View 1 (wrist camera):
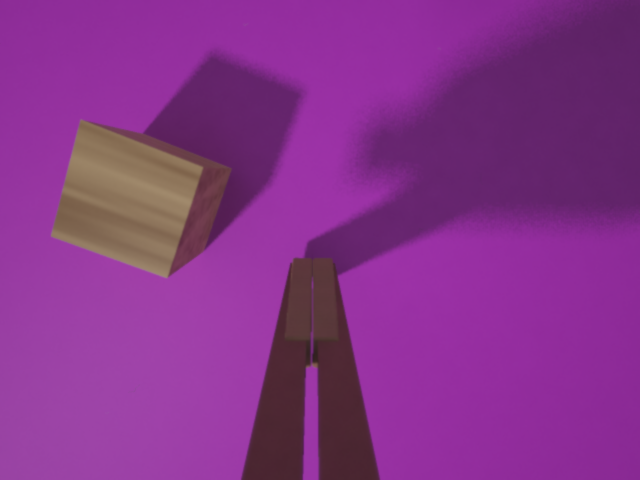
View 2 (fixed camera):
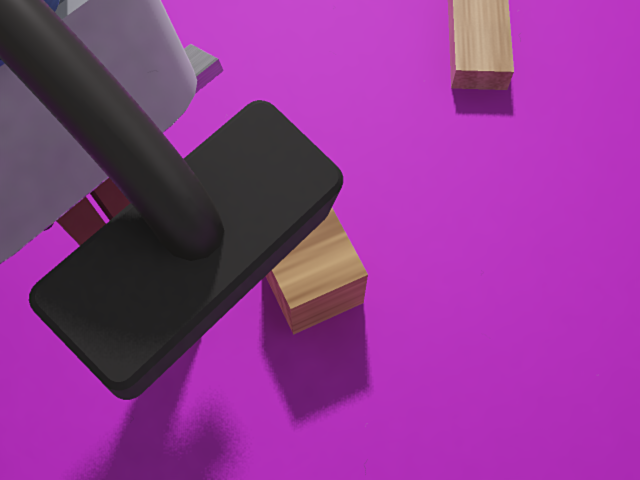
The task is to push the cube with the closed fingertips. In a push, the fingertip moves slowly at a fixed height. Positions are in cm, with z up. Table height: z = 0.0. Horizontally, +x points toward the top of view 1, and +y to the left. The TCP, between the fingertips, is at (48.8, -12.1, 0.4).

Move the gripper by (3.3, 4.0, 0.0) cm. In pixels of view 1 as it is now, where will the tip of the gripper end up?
(193, 176)

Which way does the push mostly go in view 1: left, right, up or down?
left

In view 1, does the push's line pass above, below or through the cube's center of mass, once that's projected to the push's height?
Above it

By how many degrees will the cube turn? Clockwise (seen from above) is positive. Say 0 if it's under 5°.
-18
